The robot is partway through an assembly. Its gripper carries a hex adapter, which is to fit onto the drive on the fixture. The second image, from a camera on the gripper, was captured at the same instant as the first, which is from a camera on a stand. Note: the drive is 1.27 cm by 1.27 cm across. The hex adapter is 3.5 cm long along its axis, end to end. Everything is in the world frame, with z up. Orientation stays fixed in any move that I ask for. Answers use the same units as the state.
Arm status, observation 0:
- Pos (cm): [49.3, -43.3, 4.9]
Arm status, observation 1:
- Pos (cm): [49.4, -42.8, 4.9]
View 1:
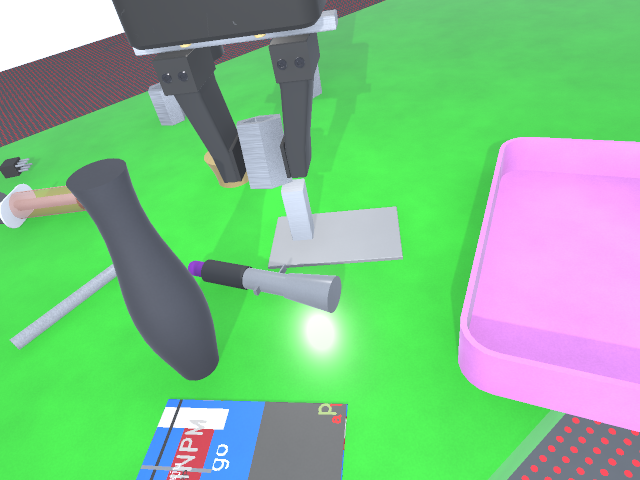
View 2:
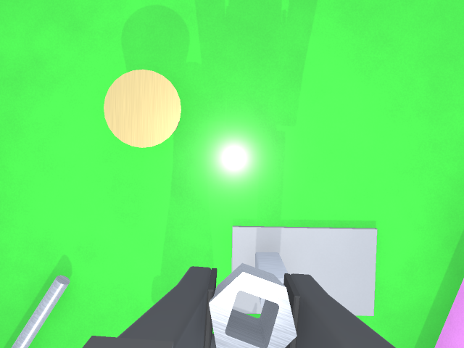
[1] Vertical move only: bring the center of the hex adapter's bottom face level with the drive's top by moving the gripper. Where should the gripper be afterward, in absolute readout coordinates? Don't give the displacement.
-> [49.4, -42.8, 4.5]
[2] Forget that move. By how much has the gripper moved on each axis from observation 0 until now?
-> [0.1, 0.5, 0.0]
